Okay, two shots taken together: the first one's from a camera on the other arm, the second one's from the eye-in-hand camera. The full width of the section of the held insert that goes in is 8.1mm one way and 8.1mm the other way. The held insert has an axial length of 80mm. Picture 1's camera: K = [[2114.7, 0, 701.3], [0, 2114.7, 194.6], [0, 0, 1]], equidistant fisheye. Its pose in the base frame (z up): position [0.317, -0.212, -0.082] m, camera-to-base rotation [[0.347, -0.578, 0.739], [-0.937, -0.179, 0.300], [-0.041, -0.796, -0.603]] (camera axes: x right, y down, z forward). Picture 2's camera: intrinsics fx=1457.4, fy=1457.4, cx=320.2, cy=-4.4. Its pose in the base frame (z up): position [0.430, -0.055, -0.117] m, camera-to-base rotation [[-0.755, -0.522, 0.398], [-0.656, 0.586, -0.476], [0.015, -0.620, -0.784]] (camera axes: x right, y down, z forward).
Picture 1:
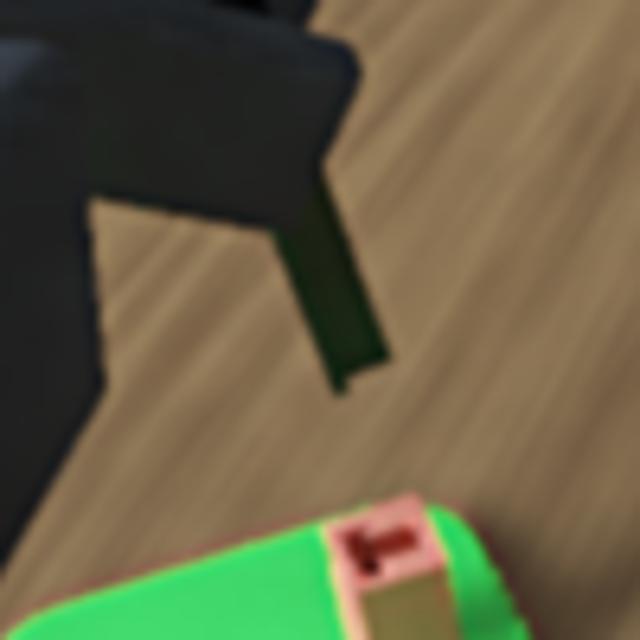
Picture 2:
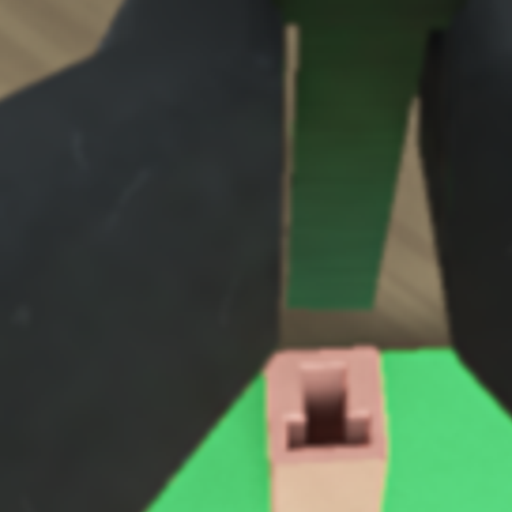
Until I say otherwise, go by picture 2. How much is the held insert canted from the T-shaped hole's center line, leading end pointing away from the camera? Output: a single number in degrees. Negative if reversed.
+8

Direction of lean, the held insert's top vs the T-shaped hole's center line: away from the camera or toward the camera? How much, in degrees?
8° toward

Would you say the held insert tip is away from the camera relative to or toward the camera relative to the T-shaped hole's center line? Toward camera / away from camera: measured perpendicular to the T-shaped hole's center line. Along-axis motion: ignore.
away

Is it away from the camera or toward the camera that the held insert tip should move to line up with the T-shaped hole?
toward

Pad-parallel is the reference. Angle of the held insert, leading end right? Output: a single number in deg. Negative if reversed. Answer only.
-1
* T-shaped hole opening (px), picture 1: (384,543)
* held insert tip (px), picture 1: (358,363)
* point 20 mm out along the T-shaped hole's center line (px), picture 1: (360,426)
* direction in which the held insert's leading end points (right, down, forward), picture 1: [0.16, 0.75, 0.65]
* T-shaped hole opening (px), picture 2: (325,405)
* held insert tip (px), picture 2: (329,268)
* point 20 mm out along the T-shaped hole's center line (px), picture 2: (329,324)
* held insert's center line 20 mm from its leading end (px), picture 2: (338,184)
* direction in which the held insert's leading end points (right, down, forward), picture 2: [-0.03, 0.51, 0.86]
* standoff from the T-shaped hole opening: 29.4 mm
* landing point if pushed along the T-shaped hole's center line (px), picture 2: (324,394)
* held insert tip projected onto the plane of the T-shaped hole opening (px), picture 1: (393,539)

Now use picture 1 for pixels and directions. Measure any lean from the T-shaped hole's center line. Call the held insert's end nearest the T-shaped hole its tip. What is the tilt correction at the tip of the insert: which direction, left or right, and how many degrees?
Left, 8°

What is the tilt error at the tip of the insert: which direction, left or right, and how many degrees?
Right, 8°

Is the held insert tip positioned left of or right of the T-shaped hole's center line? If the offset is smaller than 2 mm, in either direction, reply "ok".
ok
